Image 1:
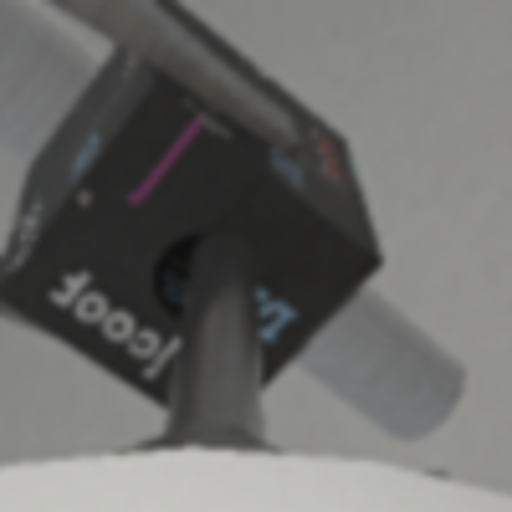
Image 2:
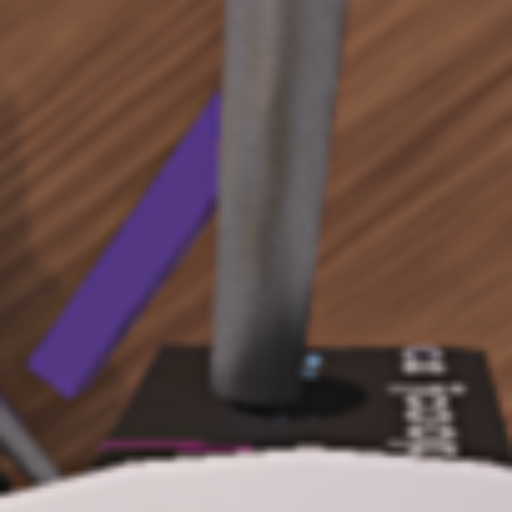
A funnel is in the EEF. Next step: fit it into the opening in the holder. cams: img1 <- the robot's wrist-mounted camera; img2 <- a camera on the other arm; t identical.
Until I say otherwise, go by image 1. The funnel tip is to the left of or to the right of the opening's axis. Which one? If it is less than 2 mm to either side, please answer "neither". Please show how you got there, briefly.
Leading end at (225, 261), opening at (204, 281)
Gap along the axis ≈ 0.7 mm
Pushed straight in, it lands at (225, 259)
Its miss has a component of 21.6 px to the right
Scale that way ≈ 6.51 px/mm
Offset = 21.6 / 6.51 = 3.3 mm
Answer: right
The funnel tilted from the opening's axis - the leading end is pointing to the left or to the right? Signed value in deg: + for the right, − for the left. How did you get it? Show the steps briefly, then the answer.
Leading end at (225, 261)
30 mm back along its center line: (217, 374)
If it were straight, that would be at (231, 360)
The difference has a component of 14.8 px to the left
At about 7.51 px/mm, that's 14.8 / 7.51 = 2.0 mm
Its rear end leans asin(2.0 / 30) = 4° that way, so its leading end points to the right
Answer: 4
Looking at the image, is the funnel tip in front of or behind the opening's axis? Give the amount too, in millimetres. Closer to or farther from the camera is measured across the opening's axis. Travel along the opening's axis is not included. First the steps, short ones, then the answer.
Image 1: leading end at (225, 261), opening at (204, 281)
Image 2: leading end at (256, 389), opening at (297, 396)
Let g be the gap along the axis, d the offset away from image 1's camera, and s the offset to the right in image 1
s ≈ 3.3 mm
In image 1 it looks -2.8 mm out along the axis: 0.44 g + 0.9 d - 0.02 s = -2.8
In image 2 it looks 0.8 mm out along the axis: 0.95 g + 0.2 d + 0.26 s = 0.8
Solving: g = 0.6 mm, d = -3.4 mm
Answer: in front, 3.4 mm
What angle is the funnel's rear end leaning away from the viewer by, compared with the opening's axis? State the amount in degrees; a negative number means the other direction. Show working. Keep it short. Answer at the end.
Leading end at (225, 261)
30 mm back along its center line: (217, 374)
If it were straight, that would be at (231, 360)
The difference has a component of 14.5 px away from the viewer
At about 6.53 px/mm, that's 14.5 / 6.53 = 2.2 mm
Its rear end leans asin(2.2 / 30) = 4° that way, so its leading end points toward the viewer
Answer: 4
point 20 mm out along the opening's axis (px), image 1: (206, 344)
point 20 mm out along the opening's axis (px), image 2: (295, 216)
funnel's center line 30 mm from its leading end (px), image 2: (278, 111)
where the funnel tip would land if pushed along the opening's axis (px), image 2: (256, 394)
